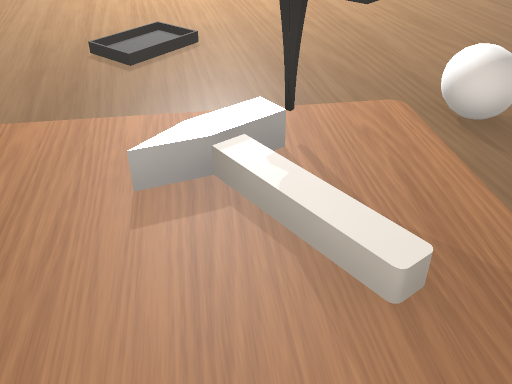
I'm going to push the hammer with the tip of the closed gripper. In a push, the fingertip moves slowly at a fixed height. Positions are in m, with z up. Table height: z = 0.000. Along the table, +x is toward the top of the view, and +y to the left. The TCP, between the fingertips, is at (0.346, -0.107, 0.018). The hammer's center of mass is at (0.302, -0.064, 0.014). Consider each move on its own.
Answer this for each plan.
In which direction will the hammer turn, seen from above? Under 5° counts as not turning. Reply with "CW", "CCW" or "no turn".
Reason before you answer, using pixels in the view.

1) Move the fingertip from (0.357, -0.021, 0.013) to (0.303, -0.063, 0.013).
Center of mass: (227, 144)
Path: (173, 109) to (225, 143)
The line of the push goes through the center of mass.
That leaves almost no lever to turn it.
Answer: no turn

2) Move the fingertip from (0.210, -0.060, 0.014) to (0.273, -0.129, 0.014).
Center of mass: (227, 144)
Path: (211, 230) to (332, 166)
Looking along the push, its line passes 0.065 m right of the center of mass.
Pushing on the right turns it counterclockwise.
Answer: CCW

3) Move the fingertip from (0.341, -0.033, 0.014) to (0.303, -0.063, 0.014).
Center of mass: (227, 144)
Path: (186, 117) to (225, 142)
The line of the push goes through the center of mass.
That leaves almost no lever to turn it.
Answer: no turn

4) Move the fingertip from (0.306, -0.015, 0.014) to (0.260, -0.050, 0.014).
Center of mass: (227, 144)
Path: (153, 141) to (198, 178)
Looking along the push, its line passes 0.037 m right of the center of mass.
Pushing on the right turns it counterclockwise.
Answer: CCW

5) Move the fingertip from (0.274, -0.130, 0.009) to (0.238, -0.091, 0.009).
Center of mass: (227, 144)
Path: (333, 172) to (270, 206)
Looking along the push, its line passes 0.065 m left of the center of mass.
Pushing on the left turns it clockwise.
Answer: CW

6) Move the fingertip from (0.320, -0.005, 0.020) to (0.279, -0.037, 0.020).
Center of mass: (227, 144)
Path: (140, 123) to (179, 152)
Looking along the push, its line passes 0.036 m right of the center of mass.
Pushing on the right turns it counterclockwise.
Answer: CCW
